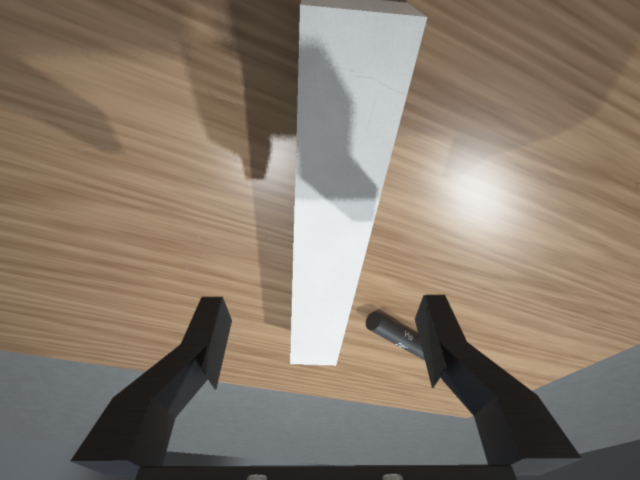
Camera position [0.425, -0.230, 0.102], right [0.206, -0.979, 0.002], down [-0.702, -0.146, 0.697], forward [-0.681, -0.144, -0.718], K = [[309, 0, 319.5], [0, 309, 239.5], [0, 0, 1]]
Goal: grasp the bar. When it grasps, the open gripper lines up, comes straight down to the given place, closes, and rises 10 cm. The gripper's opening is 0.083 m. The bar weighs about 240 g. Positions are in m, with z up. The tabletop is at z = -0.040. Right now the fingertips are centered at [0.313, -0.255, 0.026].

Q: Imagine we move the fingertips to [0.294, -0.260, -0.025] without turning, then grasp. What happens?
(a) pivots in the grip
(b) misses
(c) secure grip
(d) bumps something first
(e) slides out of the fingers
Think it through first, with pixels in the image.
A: Open fingertips: [253, 253] and [392, 252]
Their height above the table: 0.015 m
Way in: clear.
The fingers overlap it by 0.015 m from their tips.
Width at the pads: 0.039 m
Once gripped, the pads press on it about 5° from head-on.
Weight: about 240 g
Center of mass: [326, 253], 0.000 m horizontally from the middle of where it's gripped
The pads can hold that.
Answer: c

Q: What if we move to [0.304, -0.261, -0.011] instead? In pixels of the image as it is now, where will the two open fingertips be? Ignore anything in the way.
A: [252, 260] and [405, 259]

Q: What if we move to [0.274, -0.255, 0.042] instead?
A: [220, 382] and [392, 380]

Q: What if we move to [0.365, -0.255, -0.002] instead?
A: [243, 173] and [459, 170]
